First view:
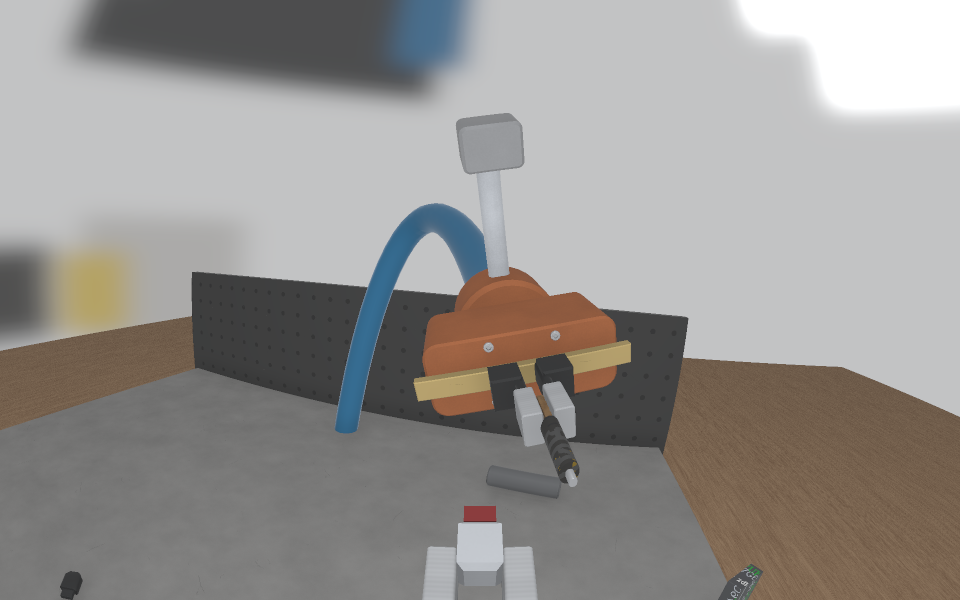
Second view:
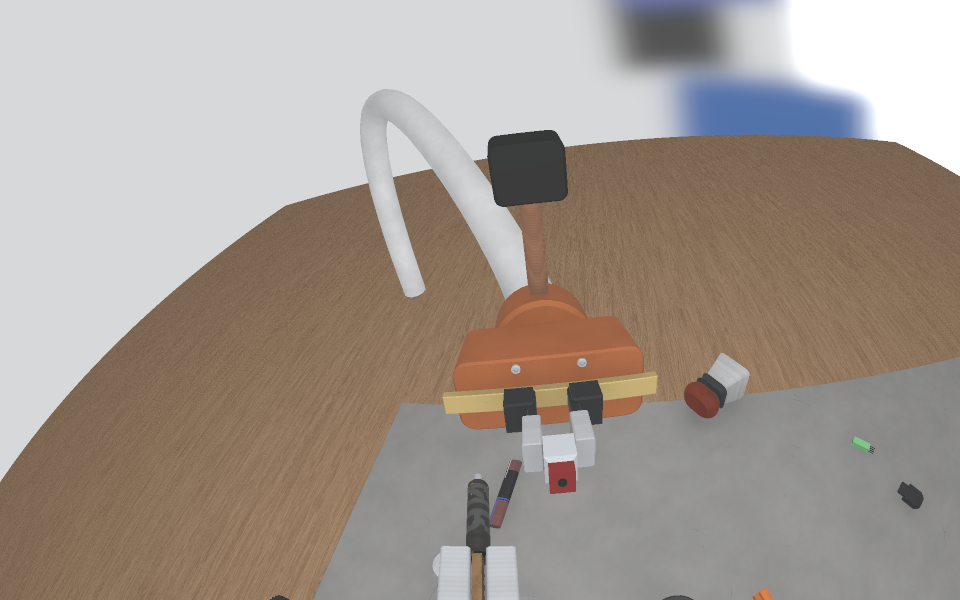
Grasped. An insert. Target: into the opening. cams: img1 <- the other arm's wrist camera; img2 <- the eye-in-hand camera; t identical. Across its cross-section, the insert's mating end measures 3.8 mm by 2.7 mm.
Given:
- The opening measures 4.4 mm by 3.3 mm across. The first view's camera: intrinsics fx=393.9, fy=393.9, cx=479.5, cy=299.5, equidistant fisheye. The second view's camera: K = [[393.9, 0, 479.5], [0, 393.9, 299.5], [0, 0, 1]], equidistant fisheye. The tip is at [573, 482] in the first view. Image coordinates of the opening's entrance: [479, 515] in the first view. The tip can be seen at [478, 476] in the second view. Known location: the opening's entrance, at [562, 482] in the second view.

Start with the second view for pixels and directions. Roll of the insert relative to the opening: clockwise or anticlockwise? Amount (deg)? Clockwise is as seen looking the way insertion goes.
Unclear from this view: somewhere between 9° clockwise and 24° anticlockwise. I'd look again from closer, or from another side.

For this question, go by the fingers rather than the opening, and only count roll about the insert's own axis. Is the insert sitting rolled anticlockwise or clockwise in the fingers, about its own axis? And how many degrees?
Can't tell exactly from this view: somewhere between 4° clockwise and 29° anticlockwise. A closer look or another angle would help.

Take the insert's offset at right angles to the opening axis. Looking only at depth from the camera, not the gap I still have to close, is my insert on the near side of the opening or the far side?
It's on the near side.

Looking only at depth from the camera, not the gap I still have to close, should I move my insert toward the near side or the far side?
Toward the far side.

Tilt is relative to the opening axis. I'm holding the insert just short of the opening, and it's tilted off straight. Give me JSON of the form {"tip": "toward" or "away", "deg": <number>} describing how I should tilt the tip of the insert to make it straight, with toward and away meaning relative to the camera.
{"tip": "away", "deg": 7}

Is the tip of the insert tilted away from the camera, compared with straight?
No

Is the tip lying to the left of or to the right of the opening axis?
Left

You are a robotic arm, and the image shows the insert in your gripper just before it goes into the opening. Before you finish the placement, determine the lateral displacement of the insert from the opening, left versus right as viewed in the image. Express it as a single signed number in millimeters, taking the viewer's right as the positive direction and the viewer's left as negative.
-30.8 mm
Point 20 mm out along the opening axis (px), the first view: [479, 472]
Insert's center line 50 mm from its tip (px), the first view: [541, 406]
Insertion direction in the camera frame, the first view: [0.00, 0.39, -0.92]
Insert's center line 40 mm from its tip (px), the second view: [478, 574]
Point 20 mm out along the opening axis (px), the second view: [566, 521]
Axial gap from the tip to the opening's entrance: 4.6 mm
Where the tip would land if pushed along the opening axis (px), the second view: [479, 468]
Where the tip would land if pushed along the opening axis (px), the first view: [575, 493]

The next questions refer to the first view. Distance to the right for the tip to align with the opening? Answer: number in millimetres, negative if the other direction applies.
-31.2

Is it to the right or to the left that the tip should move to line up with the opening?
Left

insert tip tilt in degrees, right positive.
5

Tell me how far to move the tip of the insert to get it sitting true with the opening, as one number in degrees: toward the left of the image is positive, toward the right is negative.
5°
